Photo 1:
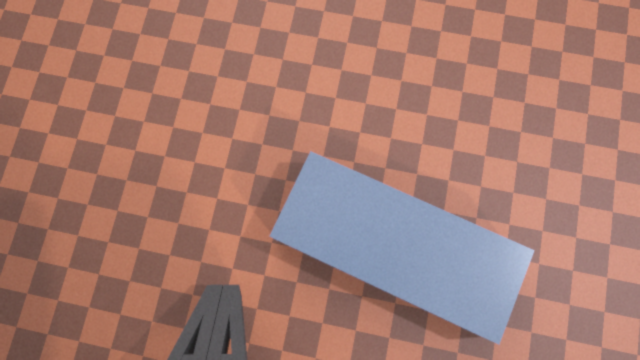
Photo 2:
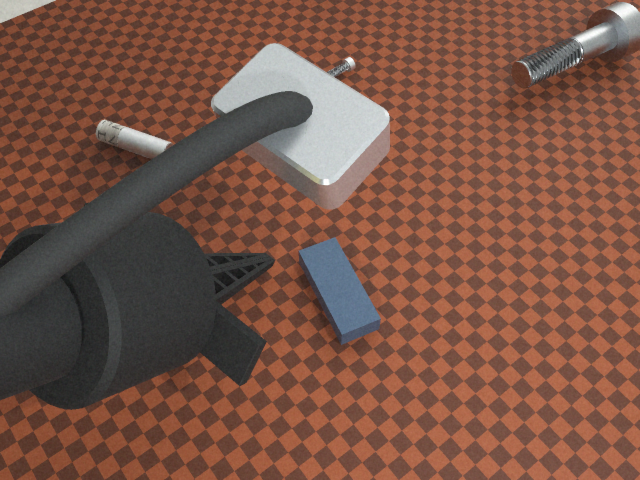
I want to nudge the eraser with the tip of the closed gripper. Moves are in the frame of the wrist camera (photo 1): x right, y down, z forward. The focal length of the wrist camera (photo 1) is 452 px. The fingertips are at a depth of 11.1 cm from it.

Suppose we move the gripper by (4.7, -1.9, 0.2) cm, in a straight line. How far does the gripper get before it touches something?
About 1.9 cm
